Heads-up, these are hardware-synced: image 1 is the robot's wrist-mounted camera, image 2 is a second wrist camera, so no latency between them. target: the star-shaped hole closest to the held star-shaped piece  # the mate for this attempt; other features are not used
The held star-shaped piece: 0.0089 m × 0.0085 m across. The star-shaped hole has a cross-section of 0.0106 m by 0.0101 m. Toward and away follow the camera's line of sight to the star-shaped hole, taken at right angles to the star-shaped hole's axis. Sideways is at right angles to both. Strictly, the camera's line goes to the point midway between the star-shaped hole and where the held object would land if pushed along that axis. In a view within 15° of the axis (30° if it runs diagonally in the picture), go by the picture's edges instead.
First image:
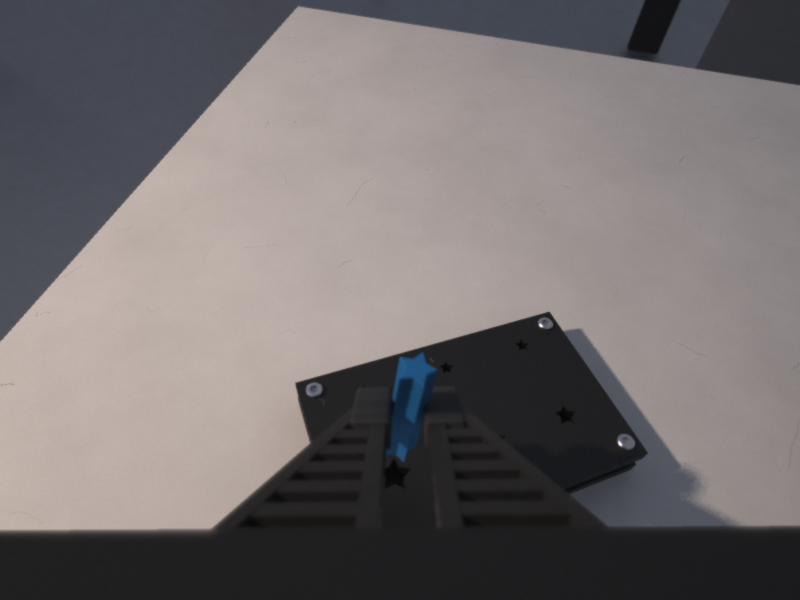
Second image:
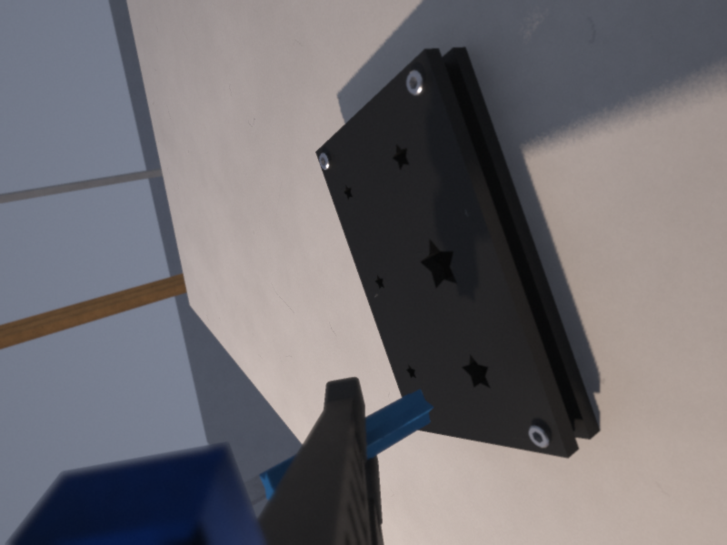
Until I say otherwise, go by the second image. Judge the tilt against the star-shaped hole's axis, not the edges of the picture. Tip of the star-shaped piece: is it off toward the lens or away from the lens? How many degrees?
Away from the lens, 2°
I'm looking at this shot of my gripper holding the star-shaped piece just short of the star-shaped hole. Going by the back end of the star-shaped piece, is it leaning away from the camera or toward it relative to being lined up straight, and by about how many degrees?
Toward the camera, 2°
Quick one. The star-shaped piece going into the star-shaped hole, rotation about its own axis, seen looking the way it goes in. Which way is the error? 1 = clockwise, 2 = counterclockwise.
1
